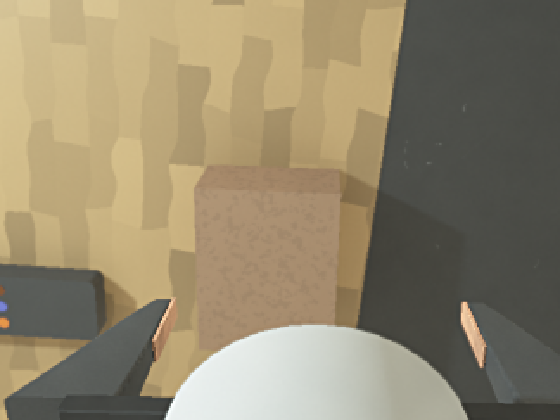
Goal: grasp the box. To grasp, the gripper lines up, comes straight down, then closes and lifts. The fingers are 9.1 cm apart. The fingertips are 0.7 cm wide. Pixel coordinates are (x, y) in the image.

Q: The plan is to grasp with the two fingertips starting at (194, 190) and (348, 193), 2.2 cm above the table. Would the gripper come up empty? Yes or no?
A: No
